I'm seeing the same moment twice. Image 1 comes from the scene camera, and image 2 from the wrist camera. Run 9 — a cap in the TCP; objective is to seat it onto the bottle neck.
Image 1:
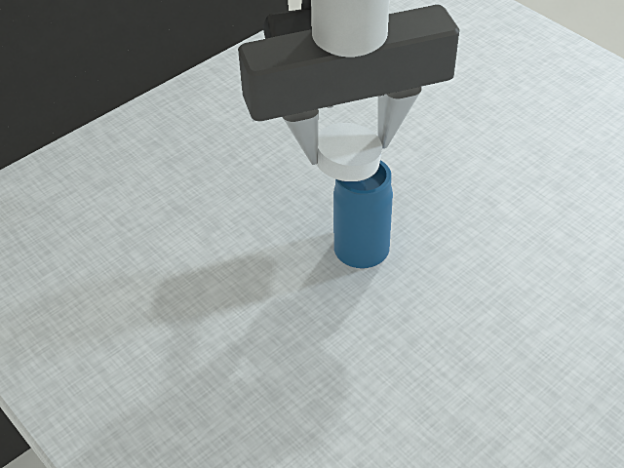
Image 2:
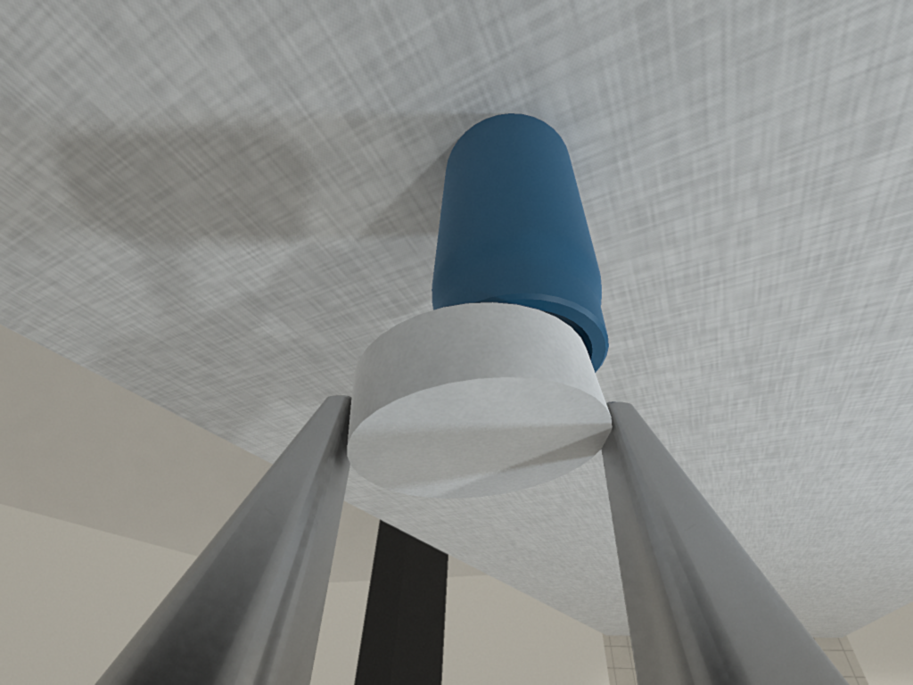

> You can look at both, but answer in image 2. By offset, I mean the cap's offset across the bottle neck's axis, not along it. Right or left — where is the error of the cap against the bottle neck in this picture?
Left
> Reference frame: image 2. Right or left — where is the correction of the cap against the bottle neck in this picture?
Right
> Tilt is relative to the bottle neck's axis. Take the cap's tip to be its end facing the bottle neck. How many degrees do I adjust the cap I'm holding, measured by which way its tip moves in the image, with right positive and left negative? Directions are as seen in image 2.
7°
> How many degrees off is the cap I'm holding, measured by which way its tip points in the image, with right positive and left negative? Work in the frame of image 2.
-7°
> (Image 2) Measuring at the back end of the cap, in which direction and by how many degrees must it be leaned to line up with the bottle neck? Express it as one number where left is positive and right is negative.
+7°
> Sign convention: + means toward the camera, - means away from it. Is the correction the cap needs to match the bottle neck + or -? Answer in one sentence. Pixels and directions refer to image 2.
The correction is -.
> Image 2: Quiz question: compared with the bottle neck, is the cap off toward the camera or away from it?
Toward it
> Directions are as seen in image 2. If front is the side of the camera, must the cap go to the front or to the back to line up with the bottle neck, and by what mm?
To the back, 7.2 mm.
